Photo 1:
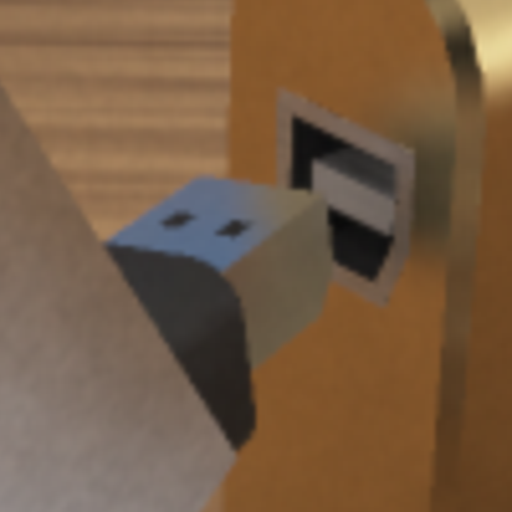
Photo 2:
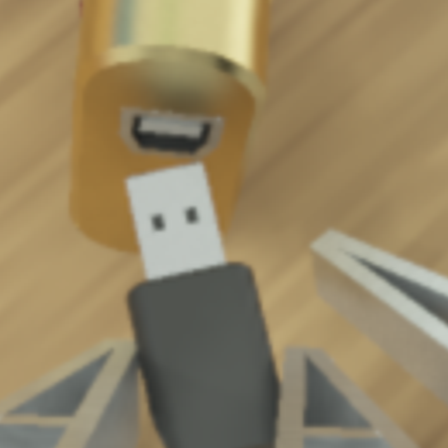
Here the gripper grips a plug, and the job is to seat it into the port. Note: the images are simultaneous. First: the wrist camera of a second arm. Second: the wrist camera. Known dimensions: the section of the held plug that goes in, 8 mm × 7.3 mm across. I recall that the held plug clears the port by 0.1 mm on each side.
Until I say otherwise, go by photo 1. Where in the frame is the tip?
x=271, y=245
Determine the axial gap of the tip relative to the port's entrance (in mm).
5.2 mm
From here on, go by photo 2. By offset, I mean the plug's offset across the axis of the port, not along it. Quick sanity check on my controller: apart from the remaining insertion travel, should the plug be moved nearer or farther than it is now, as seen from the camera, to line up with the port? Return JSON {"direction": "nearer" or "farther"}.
{"direction": "nearer"}
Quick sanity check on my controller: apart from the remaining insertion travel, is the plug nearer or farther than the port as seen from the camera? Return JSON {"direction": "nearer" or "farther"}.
{"direction": "farther"}
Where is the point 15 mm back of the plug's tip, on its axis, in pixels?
x=195, y=314
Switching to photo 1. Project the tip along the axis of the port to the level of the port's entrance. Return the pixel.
x=341, y=217
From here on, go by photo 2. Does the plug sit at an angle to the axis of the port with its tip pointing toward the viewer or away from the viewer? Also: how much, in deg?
toward, 1 degree
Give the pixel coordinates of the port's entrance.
x=170, y=135
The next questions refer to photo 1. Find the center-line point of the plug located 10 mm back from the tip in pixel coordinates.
x=168, y=323
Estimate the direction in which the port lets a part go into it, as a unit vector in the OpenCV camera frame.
[0.74, -0.38, 0.55]
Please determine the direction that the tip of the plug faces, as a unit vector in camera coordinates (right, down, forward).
[0.53, -0.50, 0.69]
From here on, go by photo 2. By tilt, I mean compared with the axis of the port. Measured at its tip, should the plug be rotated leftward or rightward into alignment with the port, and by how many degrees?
Rightward, 16°
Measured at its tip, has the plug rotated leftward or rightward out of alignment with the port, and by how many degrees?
Leftward, 16°
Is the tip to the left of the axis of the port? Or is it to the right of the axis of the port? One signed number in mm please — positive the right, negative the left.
0.0
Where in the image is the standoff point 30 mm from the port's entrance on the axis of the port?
x=148, y=404
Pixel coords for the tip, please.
x=166, y=183
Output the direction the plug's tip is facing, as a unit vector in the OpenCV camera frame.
[-0.22, -0.93, 0.31]
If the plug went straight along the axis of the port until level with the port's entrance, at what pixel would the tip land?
x=169, y=139
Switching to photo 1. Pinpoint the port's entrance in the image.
x=341, y=202
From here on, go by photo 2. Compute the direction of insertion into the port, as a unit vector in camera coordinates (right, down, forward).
[0.05, -0.93, 0.36]
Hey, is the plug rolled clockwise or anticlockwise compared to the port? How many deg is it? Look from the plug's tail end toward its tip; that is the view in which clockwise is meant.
anticlockwise, 9 degrees
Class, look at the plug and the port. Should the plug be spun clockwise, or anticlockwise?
clockwise
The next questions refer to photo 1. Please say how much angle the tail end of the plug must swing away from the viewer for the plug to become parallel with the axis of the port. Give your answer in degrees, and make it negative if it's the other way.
13
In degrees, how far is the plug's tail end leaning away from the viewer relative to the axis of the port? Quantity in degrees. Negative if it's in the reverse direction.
-13
